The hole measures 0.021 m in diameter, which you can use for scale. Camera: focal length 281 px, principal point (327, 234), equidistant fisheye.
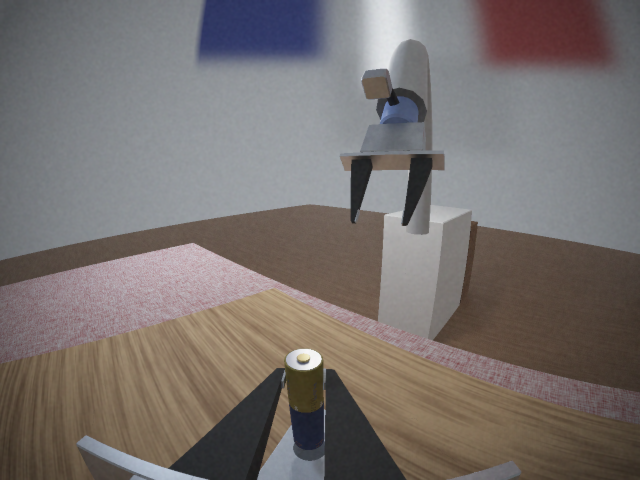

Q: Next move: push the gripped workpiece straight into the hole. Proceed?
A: Yes. It's lined up and straight, so guide it straight in.
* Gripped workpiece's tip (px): (308, 438)
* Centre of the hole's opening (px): (309, 447)
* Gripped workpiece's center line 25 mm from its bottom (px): (307, 413)
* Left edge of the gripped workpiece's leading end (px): (293, 439)
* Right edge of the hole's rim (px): (326, 446)
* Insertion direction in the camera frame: [0.00, 0.97, 0.23]
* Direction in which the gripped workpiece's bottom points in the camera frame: [0.00, 0.98, 0.22]
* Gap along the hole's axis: 10 mm
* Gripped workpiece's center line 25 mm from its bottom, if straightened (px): (307, 413)
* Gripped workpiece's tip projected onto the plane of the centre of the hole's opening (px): (309, 447)
